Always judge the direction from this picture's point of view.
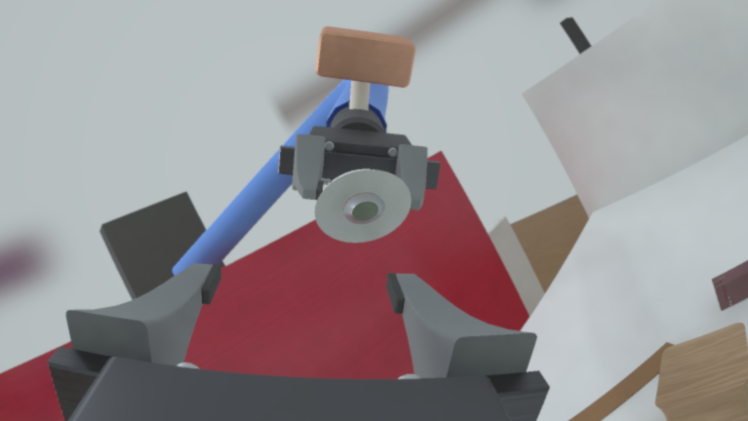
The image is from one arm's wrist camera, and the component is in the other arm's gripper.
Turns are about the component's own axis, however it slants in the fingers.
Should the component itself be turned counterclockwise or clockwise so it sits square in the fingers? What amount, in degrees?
clockwise, 20°
